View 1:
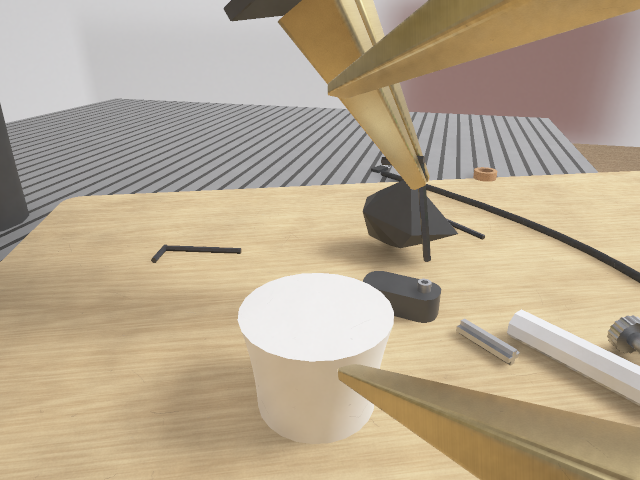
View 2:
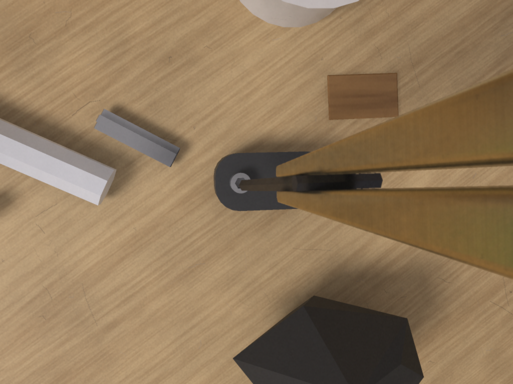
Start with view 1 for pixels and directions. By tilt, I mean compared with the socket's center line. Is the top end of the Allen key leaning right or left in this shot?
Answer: Left.
